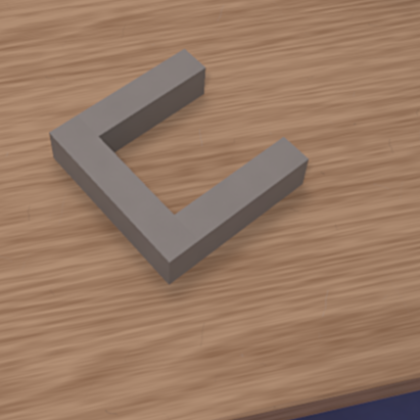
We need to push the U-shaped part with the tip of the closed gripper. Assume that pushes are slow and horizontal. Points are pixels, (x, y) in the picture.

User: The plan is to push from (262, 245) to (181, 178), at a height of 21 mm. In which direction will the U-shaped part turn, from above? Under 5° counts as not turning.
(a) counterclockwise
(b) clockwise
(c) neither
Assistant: c

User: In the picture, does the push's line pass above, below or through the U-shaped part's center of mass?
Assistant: Through it

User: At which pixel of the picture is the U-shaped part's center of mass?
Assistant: (163, 167)
